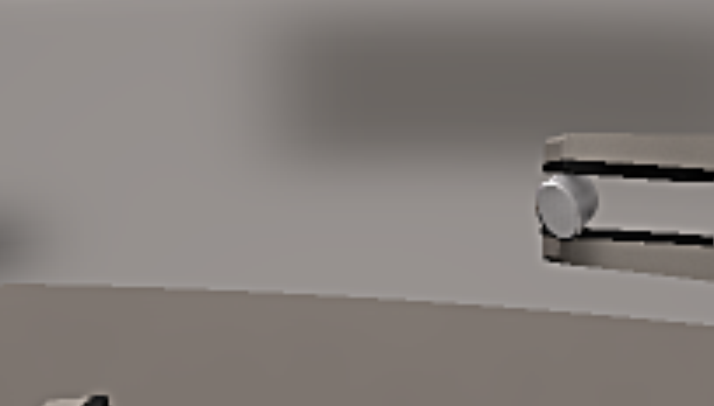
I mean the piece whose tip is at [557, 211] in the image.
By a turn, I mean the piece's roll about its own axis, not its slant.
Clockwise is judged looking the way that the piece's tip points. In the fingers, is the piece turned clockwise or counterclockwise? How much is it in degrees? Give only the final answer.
26 degrees clockwise
